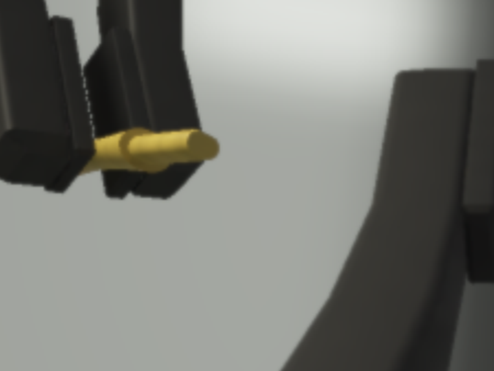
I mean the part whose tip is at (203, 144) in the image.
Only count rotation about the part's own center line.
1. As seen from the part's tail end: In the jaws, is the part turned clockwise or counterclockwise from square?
counterclockwise
